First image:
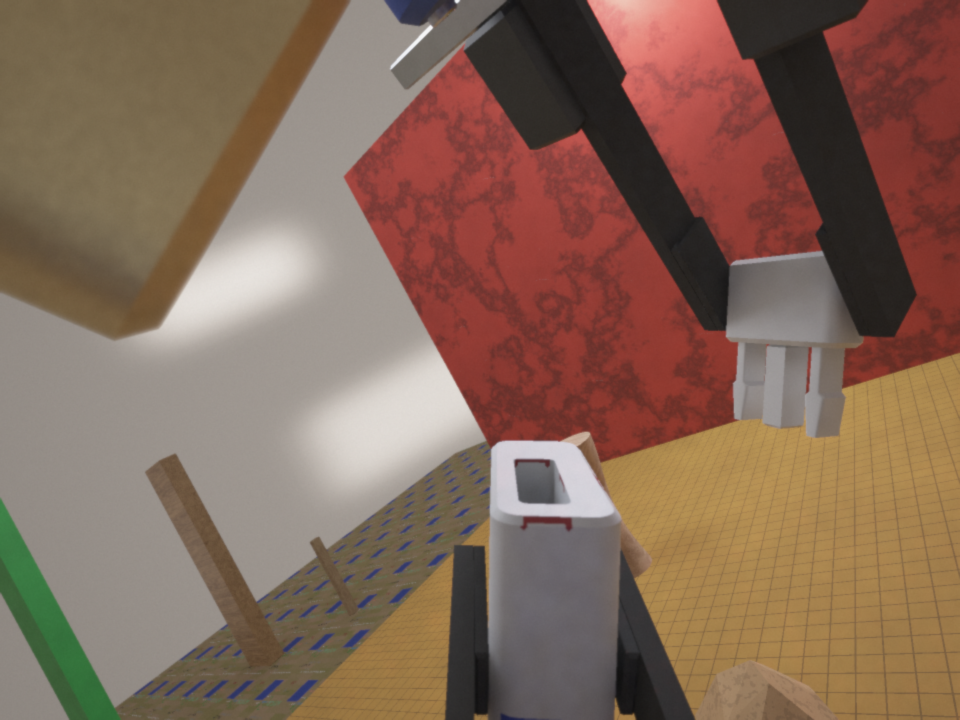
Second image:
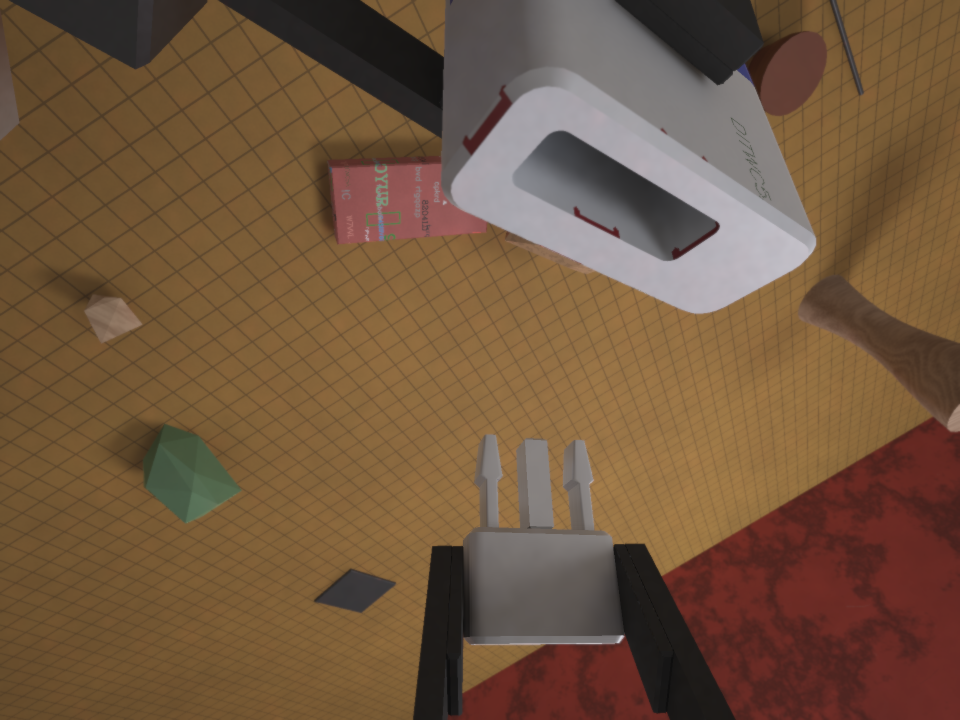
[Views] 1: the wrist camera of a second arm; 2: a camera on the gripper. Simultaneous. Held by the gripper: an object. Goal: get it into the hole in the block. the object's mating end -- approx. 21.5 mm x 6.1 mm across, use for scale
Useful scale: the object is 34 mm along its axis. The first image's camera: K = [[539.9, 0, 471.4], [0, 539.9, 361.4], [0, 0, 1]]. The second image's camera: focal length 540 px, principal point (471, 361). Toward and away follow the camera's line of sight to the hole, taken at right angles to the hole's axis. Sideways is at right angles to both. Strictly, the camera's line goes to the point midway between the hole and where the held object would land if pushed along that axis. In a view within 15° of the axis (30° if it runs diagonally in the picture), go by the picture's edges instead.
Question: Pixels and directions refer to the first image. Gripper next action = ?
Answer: Turn the object 22° clockwise, as seen from its back end. Move the object 39.2 mm left and 44.2 mm to the near side. Then push it straight in.
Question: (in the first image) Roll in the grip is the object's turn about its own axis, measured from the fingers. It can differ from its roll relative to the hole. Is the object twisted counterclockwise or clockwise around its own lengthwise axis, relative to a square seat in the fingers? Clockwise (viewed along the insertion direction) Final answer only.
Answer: Clockwise
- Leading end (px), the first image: (782, 426)
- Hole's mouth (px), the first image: (538, 478)
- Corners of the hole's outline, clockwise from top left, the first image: (513, 458), (554, 458), (572, 504), (518, 503)
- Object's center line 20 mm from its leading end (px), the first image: (788, 327)
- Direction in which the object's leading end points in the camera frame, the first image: [-0.01, 1.00, 0.09]
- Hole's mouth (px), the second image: (621, 205)
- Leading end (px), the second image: (531, 442)
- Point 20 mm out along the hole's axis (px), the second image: (657, 392)
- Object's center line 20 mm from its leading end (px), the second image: (538, 553)
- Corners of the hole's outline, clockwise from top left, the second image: (556, 124), (725, 226), (669, 264), (505, 181)
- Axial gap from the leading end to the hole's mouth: 2.8 mm
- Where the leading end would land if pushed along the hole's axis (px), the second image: (530, 429)
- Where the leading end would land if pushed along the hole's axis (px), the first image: (781, 439)
